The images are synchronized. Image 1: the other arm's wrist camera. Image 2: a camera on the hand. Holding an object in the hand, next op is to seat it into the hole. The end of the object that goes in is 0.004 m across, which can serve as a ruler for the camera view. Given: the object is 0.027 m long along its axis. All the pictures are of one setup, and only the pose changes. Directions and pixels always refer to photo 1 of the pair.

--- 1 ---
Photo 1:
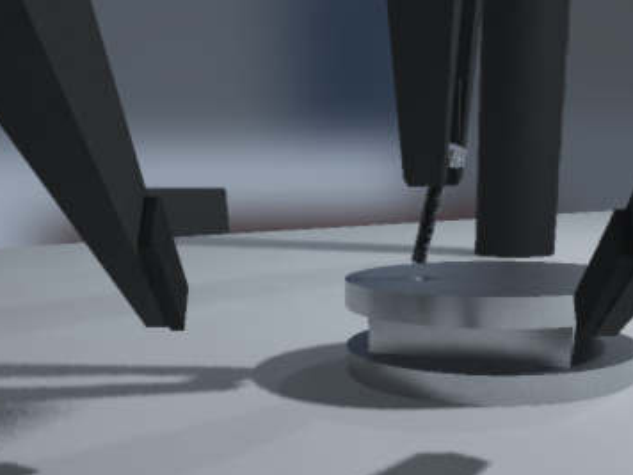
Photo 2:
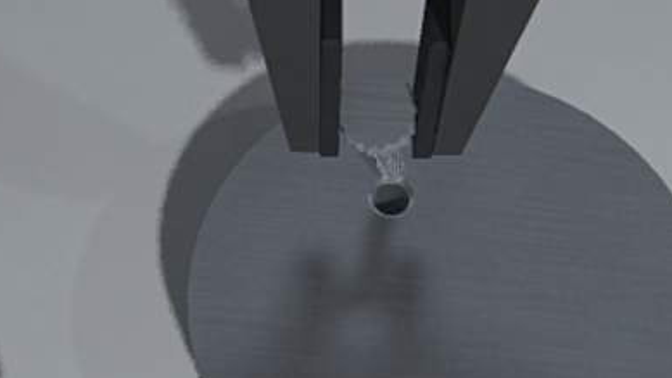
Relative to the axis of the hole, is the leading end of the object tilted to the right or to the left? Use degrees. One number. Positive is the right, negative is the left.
-12.9

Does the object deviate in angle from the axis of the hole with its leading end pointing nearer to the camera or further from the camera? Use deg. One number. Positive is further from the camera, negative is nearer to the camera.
11.4

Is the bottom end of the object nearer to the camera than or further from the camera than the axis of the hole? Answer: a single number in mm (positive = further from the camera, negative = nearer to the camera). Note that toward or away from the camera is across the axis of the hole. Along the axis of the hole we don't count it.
0.4
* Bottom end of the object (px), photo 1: x=418, y=261
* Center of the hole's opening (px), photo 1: x=426, y=278
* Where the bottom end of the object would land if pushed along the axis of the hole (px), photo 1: x=418, y=278
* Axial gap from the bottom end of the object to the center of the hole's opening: 4.0 mm

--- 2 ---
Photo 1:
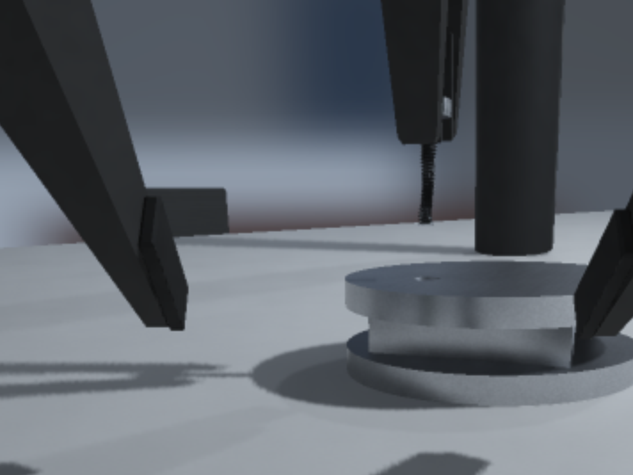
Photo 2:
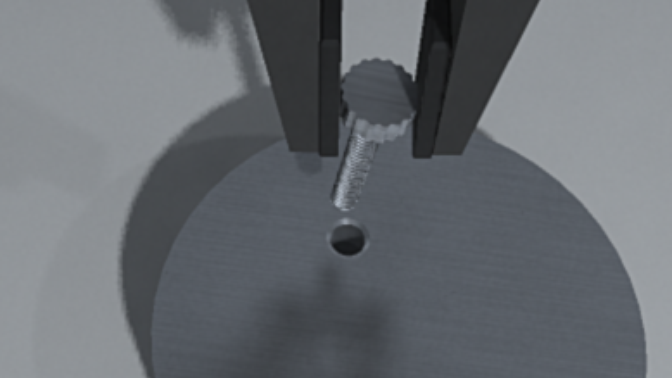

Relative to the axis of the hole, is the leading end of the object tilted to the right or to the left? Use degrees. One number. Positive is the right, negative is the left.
-1.7

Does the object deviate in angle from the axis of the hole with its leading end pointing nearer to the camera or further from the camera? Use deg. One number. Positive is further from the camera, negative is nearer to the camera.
-3.9

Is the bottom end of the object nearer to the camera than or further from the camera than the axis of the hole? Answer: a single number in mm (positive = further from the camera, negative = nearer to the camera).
-1.8
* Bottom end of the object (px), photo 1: x=425, y=224
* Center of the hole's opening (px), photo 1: x=426, y=278
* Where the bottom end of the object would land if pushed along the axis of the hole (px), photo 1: x=425, y=279
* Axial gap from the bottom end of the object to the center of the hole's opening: 12.7 mm

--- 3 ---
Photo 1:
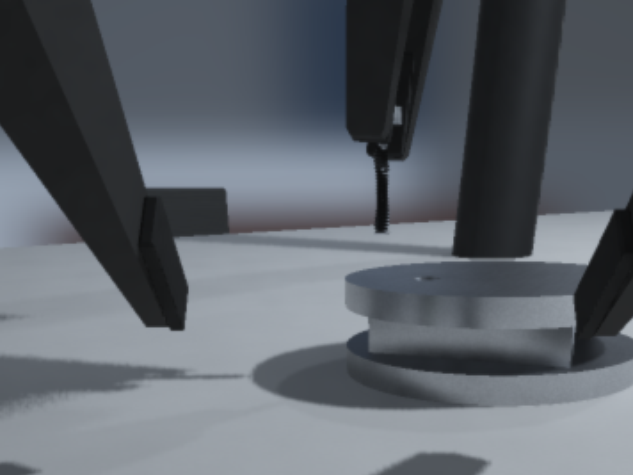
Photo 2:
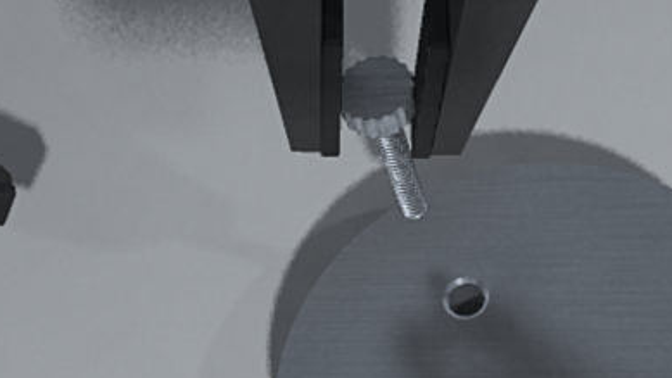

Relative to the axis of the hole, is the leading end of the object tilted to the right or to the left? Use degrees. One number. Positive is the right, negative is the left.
0.0

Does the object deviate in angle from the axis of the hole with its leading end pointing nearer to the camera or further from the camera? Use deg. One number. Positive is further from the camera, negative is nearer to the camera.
0.0

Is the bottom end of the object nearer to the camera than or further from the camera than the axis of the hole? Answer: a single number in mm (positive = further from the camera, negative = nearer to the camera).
-3.0
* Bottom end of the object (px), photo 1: x=382, y=233
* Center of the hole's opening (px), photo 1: x=426, y=278
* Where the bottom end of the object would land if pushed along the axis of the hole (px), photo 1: x=382, y=280
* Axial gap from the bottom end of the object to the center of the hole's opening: 10.9 mm

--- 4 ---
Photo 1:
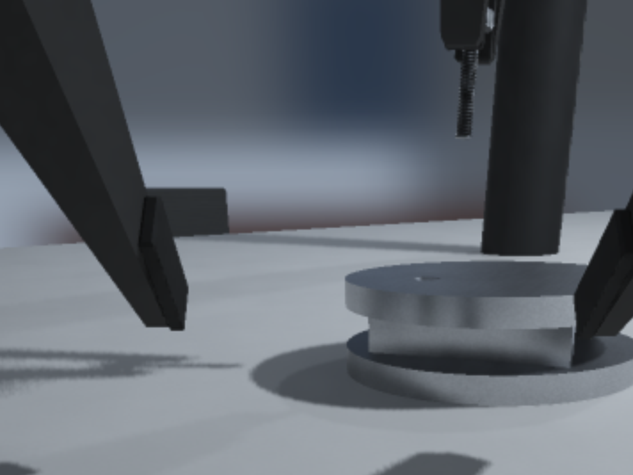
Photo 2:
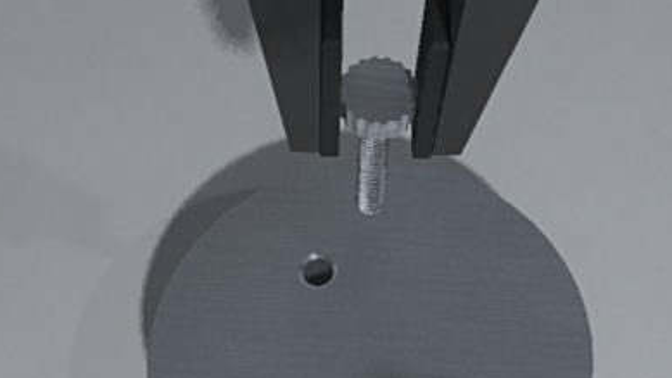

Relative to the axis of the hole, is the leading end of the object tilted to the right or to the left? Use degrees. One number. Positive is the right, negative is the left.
-3.4

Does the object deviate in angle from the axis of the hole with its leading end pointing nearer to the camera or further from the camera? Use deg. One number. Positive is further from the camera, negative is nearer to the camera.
-5.2

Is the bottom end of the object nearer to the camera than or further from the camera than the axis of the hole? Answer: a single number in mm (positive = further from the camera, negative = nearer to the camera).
9.0
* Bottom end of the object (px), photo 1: x=463, y=138
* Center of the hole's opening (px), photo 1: x=426, y=278
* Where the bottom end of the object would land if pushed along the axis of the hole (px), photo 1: x=459, y=274
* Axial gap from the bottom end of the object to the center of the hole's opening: 32.0 mm

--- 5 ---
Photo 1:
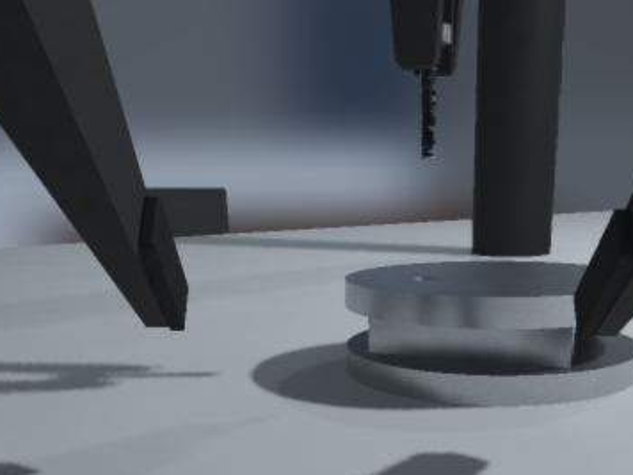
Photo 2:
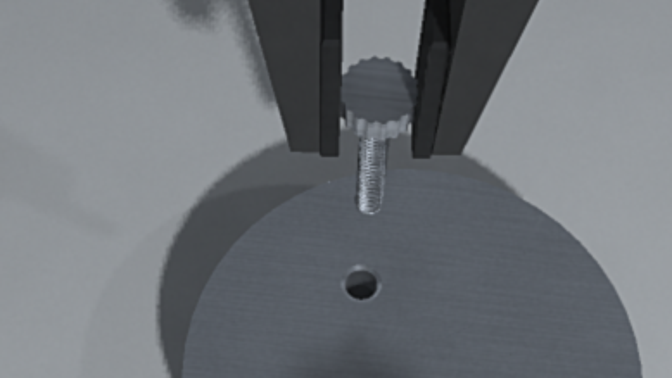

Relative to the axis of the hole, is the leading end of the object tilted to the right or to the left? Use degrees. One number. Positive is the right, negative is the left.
0.0

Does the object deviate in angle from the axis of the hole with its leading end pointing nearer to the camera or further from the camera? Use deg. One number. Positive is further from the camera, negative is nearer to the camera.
0.0

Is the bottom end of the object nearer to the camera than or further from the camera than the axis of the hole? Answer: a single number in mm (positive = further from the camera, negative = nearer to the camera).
0.0
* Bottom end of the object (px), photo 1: x=427, y=158
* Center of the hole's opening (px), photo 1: x=426, y=278
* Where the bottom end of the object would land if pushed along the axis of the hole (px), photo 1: x=426, y=278
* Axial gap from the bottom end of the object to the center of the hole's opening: 27.4 mm

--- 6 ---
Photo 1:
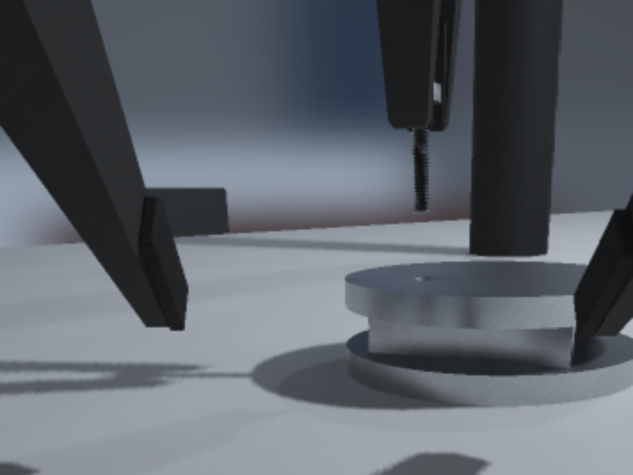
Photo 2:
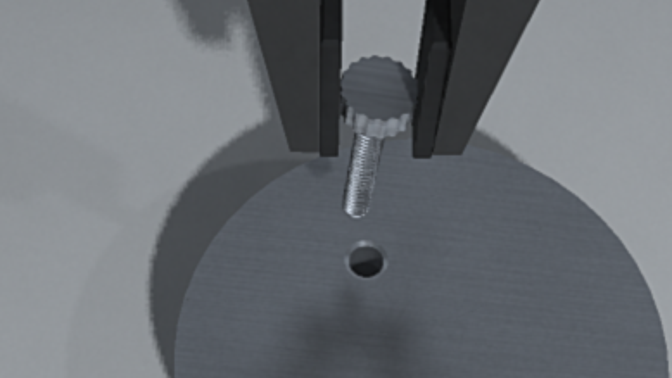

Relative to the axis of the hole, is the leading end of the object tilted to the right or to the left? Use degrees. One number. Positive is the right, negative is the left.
0.9

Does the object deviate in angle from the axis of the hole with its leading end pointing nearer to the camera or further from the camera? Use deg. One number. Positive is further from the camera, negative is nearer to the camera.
-4.7

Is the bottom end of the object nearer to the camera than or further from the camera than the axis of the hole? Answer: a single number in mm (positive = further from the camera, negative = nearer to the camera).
-2.0
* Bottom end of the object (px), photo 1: x=421, y=212
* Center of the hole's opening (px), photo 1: x=426, y=278
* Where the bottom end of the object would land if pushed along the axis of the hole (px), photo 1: x=420, y=279
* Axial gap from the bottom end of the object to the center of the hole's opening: 15.5 mm
